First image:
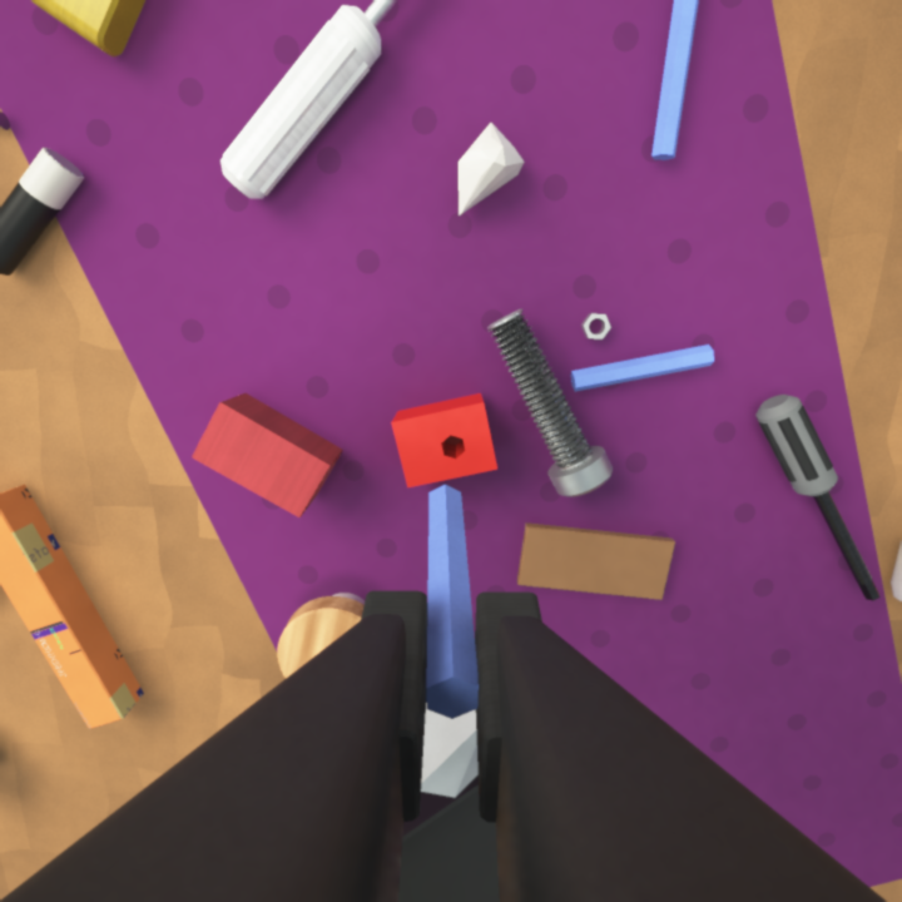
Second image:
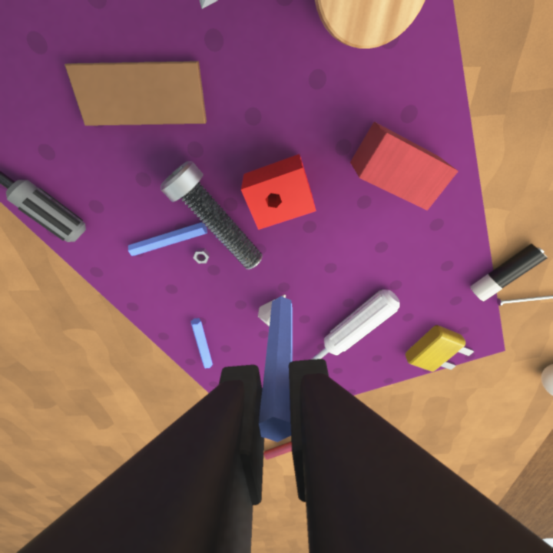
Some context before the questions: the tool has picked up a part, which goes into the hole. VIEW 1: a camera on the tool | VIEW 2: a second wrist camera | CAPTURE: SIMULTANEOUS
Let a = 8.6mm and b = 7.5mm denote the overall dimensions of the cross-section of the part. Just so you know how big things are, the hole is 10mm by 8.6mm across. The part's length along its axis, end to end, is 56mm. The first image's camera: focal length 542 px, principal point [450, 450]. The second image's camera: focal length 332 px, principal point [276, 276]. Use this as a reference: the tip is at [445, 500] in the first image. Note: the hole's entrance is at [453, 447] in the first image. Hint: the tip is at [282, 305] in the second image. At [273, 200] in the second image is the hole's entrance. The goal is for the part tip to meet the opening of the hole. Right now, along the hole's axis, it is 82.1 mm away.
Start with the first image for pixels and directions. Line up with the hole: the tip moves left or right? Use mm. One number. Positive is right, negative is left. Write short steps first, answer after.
Tip at [445, 500], hole at [453, 447]
Gap along the axis ≈ 82.1 mm
Pushed straight in, it lands at [448, 428]
Its miss has a component of 4.5 px left
Scale that way ≈ 2.59 px/mm
Offset = 4.5 / 2.59 = 1.7 mm
Final answer: 1.7
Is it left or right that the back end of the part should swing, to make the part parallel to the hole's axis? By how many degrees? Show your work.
Tip at [445, 500]
50 mm back along its center line: [451, 664]
If it were straight, that would be at [439, 613]
The difference has a component of 11.7 px right
At about 6.6 px/mm, that's 11.7 / 6.6 = 1.8 mm
Its back end leans asin(1.8 / 50) = 2° that way, so its tip points left
Final answer: 2 degrees left
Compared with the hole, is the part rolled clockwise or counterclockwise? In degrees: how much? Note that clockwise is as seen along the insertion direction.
13 degrees clockwise
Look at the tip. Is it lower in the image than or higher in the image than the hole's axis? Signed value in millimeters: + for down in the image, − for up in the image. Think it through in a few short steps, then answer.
Tip at [445, 500], hole at [453, 447]
Gap along the axis ≈ 82.1 mm
Pushed straight in, it lands at [448, 428]
Its miss has a component of 18.4 px up in the image
Scale that way ≈ 2.52 px/mm
Offset = 18.4 / 2.52 = 7.3 mm
Final answer: -7.3
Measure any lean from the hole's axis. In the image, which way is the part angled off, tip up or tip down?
Tip up
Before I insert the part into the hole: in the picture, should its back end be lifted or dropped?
Lifted
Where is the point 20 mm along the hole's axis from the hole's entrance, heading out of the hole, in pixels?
[453, 460]
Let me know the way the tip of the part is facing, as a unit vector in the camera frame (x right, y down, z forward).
[-0.03, -0.43, 0.90]
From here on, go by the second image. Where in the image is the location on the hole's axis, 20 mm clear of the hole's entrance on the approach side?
[273, 216]
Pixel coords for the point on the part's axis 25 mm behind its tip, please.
[279, 346]
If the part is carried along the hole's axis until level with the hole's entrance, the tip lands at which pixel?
[278, 211]
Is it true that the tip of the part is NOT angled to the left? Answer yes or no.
yes
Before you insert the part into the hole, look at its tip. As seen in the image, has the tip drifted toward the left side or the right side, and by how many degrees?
The right side, 3 degrees
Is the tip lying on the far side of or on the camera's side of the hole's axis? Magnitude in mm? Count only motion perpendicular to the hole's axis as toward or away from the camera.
7.1 mm to the far side
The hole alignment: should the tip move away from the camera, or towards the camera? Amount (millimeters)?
7.1 mm towards
